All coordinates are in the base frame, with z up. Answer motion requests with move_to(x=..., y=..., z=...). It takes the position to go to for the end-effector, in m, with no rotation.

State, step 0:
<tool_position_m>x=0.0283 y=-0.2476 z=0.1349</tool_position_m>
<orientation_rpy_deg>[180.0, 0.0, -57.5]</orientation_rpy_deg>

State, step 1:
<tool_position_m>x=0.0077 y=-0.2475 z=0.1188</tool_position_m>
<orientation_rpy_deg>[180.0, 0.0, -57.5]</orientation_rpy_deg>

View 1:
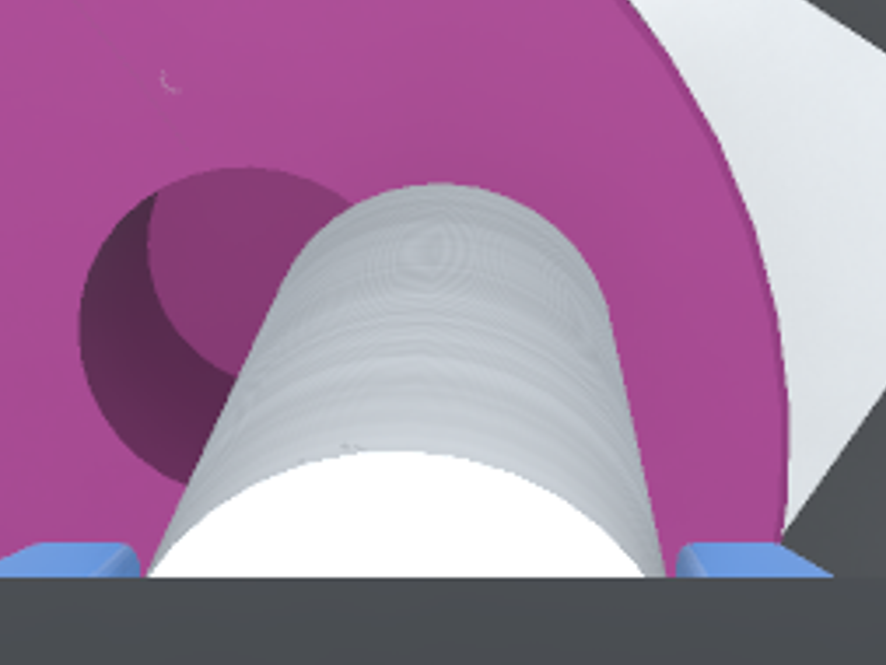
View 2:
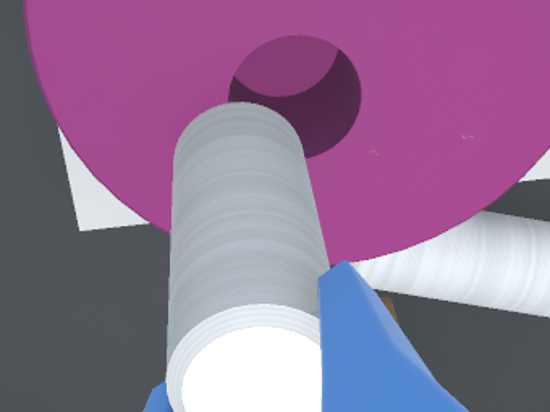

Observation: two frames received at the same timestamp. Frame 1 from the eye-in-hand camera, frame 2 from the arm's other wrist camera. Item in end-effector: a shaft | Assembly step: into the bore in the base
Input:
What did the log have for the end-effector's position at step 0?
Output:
x=0.0283 y=-0.2476 z=0.1349
